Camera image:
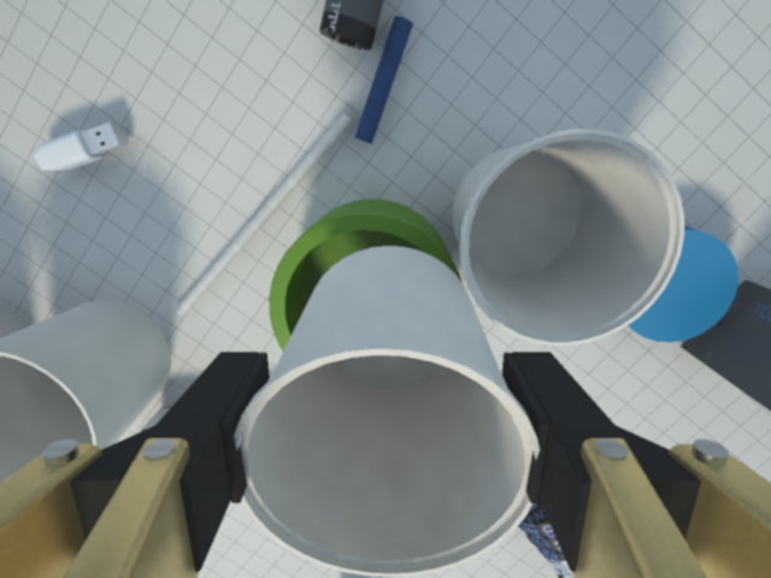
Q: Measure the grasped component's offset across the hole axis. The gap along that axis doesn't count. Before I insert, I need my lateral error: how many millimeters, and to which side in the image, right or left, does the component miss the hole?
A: 7.6 mm, right
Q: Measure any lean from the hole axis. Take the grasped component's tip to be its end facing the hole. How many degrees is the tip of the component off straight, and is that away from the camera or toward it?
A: 8.6°, toward the camera
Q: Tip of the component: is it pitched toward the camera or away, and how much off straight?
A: Toward, 8.6°
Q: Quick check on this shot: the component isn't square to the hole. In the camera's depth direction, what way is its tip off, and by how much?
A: Toward the camera, 8.6°
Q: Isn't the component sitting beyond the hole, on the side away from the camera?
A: No
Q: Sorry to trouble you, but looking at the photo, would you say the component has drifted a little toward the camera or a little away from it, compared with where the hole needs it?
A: toward
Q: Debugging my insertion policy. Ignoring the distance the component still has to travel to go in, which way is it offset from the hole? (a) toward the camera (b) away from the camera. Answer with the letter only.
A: a
